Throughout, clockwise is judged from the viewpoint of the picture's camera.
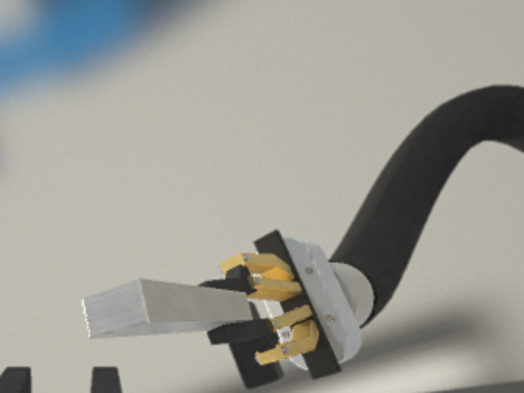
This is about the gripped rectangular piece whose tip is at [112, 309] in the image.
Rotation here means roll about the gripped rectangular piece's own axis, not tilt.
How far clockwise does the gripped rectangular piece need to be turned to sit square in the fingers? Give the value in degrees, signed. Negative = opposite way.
-7

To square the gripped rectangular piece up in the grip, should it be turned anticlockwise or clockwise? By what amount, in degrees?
7° anticlockwise

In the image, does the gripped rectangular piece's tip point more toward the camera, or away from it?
toward
